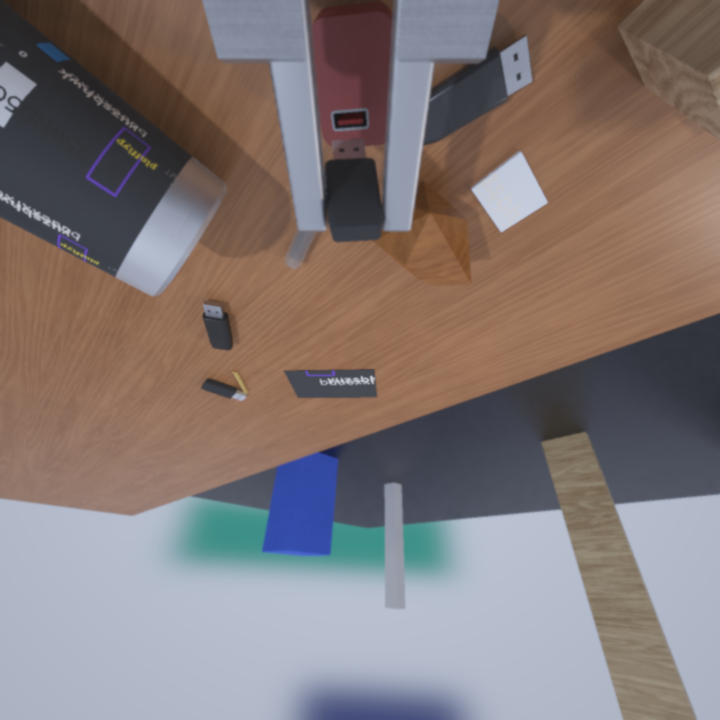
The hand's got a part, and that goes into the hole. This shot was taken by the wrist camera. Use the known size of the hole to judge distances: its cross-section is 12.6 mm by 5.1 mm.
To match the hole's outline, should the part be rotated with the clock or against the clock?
against
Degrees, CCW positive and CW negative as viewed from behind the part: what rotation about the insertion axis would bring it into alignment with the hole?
5°
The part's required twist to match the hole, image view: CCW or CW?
CCW
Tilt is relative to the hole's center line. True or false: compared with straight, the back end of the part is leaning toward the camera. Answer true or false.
false
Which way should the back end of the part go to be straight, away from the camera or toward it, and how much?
Toward the camera, 11 degrees.
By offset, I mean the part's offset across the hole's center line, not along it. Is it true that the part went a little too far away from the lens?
Yes
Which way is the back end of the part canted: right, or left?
It's canted right.
